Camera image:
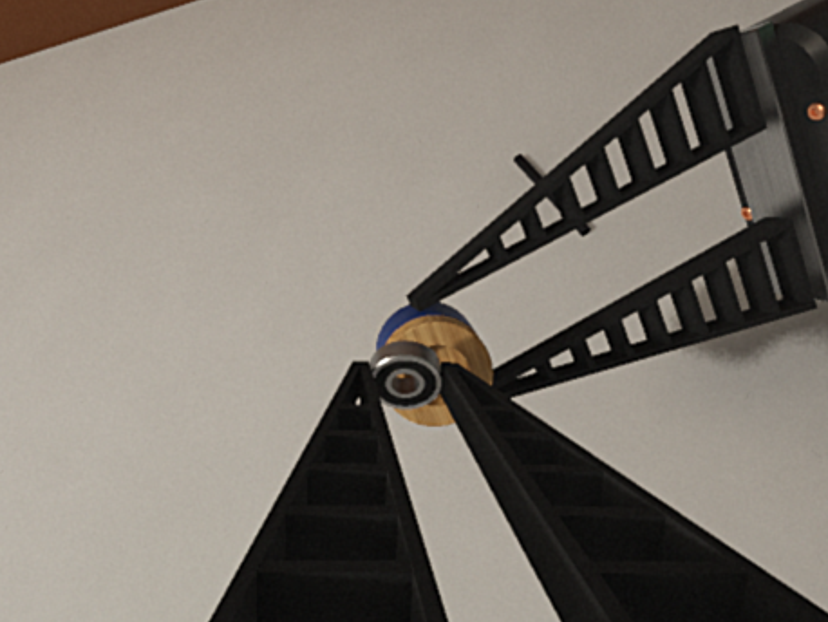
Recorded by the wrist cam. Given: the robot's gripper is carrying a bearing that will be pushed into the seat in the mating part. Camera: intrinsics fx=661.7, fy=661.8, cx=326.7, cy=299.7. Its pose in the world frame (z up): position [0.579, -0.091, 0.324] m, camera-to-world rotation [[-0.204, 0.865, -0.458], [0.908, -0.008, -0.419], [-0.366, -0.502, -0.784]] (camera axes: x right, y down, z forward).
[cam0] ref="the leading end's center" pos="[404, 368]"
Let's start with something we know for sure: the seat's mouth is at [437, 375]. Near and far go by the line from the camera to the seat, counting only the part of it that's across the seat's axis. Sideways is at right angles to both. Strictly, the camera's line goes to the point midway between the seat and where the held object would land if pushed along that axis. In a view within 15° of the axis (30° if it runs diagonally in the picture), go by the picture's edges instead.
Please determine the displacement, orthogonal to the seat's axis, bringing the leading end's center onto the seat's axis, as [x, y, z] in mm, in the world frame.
[4.1, 9.0, -9.9]
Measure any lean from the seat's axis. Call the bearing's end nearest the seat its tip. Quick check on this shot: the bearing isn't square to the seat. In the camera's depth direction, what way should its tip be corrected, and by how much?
Away from the camera, 19°
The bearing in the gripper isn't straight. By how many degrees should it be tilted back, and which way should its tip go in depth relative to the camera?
19°, tip away from the camera
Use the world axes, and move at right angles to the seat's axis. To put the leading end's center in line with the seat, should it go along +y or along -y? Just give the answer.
+y
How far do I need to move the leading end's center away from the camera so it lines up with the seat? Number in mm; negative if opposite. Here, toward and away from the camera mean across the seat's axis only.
12.0
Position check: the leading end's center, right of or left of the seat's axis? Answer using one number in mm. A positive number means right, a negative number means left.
-7.3
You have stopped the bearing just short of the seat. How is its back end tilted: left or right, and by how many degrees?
Left, 11°
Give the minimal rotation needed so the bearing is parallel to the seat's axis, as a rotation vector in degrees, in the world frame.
[1, -19, 10]
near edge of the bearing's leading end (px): [392, 342]
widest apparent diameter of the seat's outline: 66 px
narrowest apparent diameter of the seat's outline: 61 px
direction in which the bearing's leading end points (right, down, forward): [0.08, -0.58, 0.81]
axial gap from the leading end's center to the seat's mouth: 17.0 mm
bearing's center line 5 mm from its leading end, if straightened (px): [406, 375]
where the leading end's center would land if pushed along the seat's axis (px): [398, 346]
